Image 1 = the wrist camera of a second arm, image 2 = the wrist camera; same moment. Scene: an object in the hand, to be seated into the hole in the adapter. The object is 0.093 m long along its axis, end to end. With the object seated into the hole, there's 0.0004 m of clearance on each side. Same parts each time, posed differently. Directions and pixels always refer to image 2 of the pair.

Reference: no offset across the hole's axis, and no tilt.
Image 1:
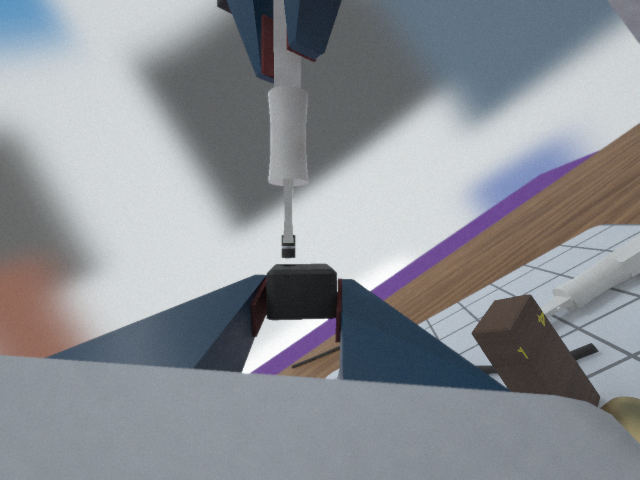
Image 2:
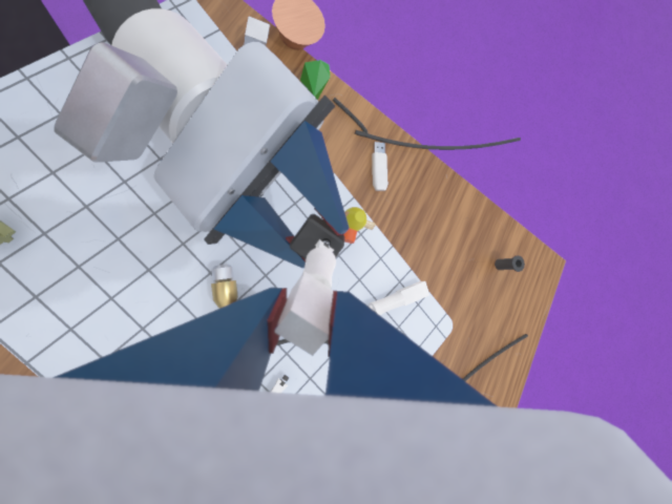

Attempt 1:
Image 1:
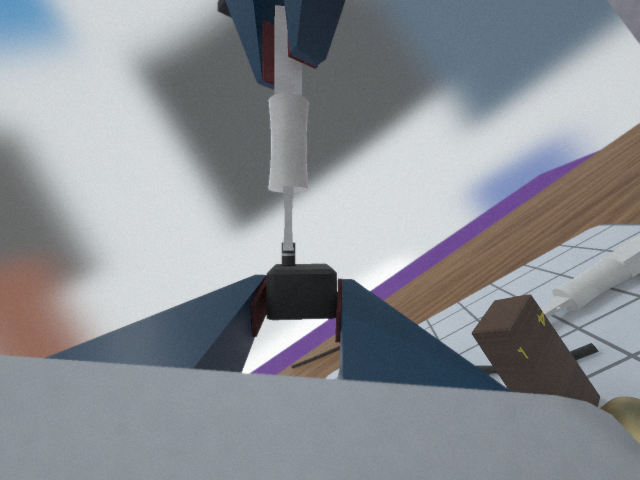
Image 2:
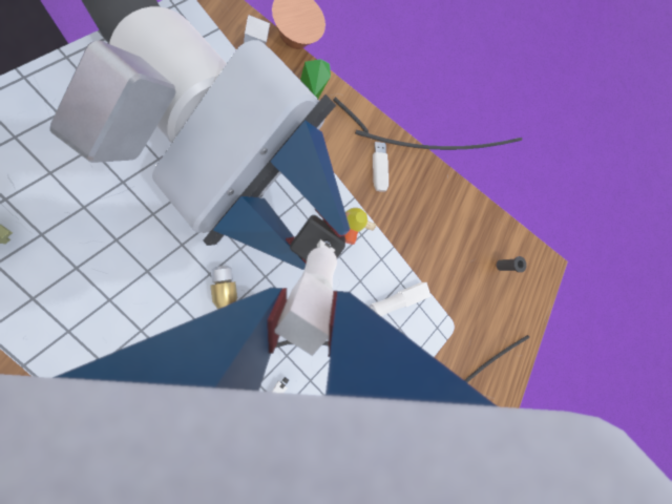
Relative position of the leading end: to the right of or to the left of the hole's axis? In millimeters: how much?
0.2 mm right
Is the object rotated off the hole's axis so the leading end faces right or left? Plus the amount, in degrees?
1° right
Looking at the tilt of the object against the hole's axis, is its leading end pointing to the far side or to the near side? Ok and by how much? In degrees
0°
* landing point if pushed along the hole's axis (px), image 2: (326, 244)
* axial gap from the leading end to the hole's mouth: 0.2 mm
